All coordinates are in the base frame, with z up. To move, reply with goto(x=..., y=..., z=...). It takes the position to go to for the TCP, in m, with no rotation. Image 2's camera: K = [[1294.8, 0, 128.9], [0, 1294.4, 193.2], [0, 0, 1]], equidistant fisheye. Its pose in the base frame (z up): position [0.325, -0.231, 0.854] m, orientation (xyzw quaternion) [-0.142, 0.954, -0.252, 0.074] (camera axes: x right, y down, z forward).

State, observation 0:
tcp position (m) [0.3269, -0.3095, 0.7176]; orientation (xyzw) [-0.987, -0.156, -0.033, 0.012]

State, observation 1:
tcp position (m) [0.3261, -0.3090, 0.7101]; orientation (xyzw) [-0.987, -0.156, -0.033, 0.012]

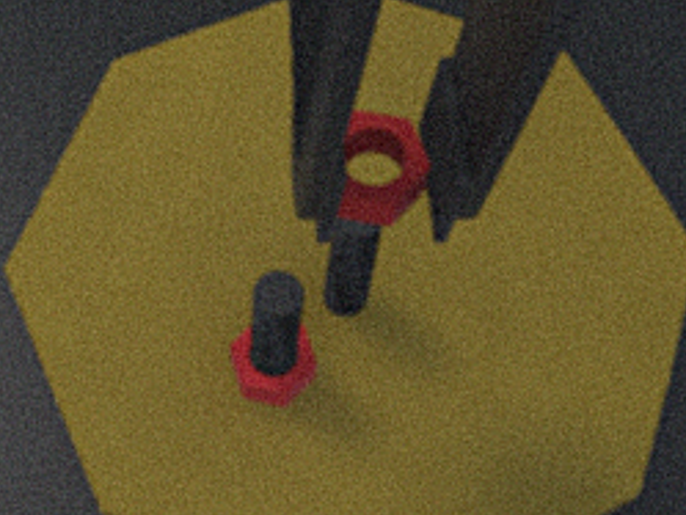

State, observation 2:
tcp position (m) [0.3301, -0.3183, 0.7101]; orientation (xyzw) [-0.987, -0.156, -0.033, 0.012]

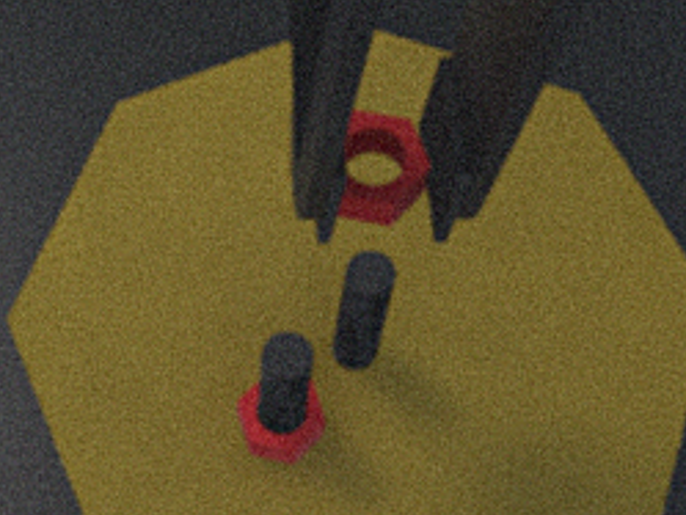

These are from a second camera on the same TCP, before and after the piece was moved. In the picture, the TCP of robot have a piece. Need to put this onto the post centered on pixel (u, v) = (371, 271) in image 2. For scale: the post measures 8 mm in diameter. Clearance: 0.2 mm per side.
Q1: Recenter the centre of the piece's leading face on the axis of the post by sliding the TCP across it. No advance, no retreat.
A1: goto(x=0.3278, y=-0.3188, z=0.7101)
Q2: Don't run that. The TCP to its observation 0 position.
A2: goto(x=0.3269, y=-0.3095, z=0.7176)
